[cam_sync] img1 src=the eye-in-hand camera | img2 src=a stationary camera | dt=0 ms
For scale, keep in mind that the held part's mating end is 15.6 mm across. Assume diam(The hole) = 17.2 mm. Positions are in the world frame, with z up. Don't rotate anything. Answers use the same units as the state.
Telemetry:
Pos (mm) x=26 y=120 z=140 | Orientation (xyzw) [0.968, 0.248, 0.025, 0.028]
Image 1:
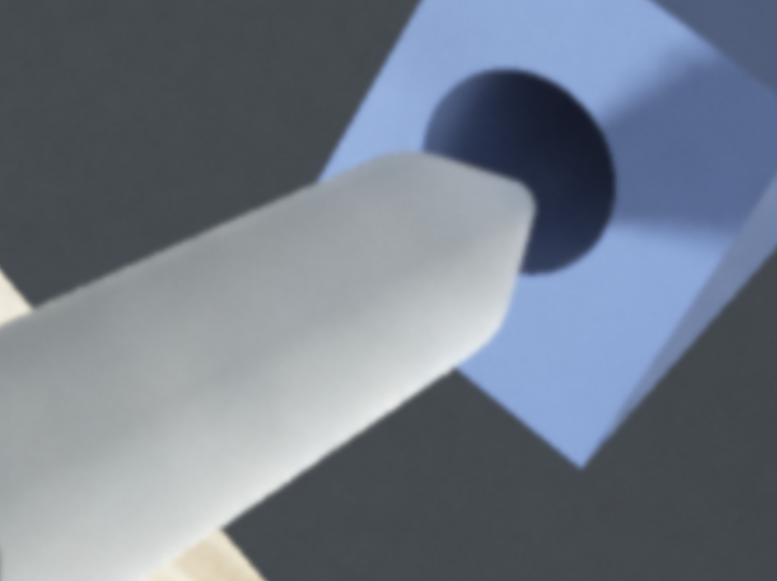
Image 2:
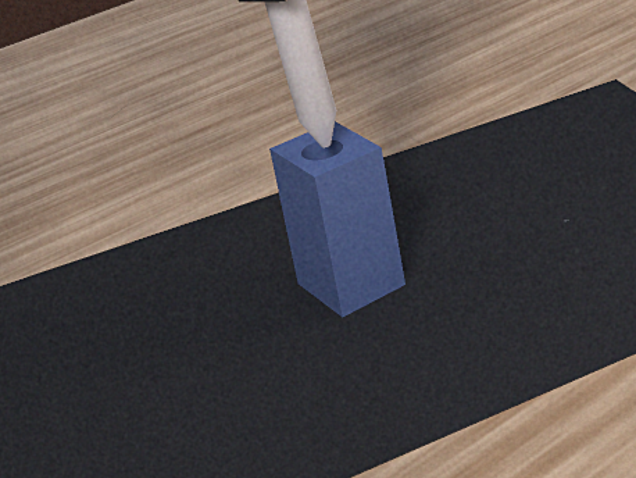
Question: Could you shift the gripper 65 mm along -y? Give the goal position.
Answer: x=26 y=55 z=140
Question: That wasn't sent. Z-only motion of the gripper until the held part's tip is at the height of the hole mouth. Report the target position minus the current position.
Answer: x=0 y=0 z=-2
